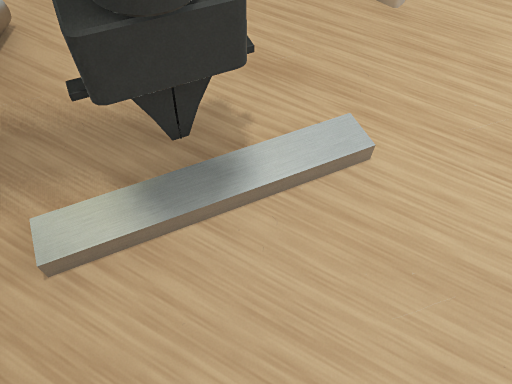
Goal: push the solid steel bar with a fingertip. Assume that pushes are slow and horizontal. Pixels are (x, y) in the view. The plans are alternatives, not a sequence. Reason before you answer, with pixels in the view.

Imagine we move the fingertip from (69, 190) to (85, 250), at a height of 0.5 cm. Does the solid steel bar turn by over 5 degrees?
Center of mass: (215, 186)
Looking along the push, its line passes 8.9 cm right of the center of mass.
Pushing on the right turns it counterclockwise.
Answer: Yes.

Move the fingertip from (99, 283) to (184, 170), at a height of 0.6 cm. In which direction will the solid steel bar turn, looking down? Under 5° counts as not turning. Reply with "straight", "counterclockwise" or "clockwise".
Center of mass: (215, 186)
Looking along the push, its line passes 2.6 cm left of the center of mass.
Pushing on the left turns it clockwise.
Answer: clockwise

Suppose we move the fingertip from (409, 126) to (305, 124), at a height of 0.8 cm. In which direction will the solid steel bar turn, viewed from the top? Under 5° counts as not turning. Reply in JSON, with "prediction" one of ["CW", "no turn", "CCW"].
Center of mass: (215, 186)
Looking along the push, its line passes 5.8 cm right of the center of mass.
Pushing on the right turns it counterclockwise.
Answer: {"prediction": "CCW"}

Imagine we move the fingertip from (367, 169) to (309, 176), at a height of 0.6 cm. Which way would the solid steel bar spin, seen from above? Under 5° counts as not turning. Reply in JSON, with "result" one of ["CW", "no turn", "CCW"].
Center of mass: (215, 186)
The line of the push goes through the center of mass.
That leaves almost no lever to turn it.
Answer: {"result": "no turn"}
